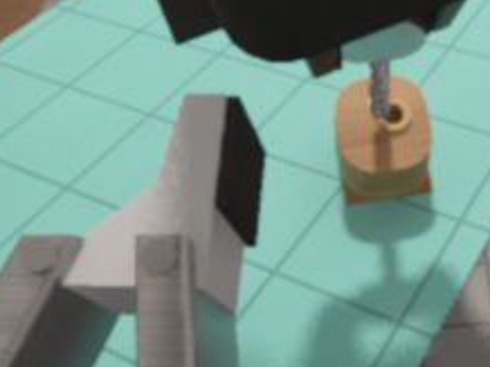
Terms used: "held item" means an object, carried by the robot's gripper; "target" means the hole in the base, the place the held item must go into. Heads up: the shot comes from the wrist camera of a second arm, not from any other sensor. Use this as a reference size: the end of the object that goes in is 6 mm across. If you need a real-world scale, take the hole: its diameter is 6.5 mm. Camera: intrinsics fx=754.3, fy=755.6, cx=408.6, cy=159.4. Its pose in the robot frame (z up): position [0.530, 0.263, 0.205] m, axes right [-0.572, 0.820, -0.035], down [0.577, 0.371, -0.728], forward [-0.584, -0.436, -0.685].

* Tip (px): [380, 111]
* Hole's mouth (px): [393, 114]
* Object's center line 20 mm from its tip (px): [379, 79]
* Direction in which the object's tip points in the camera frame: [-0.03, 0.40, 0.91]
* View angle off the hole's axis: 26.5°
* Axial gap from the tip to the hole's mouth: 4.2 mm
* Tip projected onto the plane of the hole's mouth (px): [380, 117]
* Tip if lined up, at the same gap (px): [393, 108]
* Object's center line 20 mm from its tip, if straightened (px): [380, 79]

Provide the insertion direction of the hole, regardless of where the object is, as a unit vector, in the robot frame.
[-0.29, -0.29, -0.91]

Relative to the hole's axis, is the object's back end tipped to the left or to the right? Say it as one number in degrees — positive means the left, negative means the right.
0.7

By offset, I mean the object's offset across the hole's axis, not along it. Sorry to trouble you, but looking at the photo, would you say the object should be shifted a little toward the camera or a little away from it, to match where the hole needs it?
away

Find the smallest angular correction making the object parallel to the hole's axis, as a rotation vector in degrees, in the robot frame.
[-1, 0, 0]

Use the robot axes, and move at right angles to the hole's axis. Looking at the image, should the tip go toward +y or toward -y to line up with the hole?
+y

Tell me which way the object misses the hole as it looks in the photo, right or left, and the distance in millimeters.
Left, 4.1 millimeters

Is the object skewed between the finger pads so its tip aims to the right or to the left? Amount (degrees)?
Right, 0.5°

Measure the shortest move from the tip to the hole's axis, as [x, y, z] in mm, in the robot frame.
[-3.4, 2.7, 0.2]
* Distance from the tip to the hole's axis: 4.3 mm
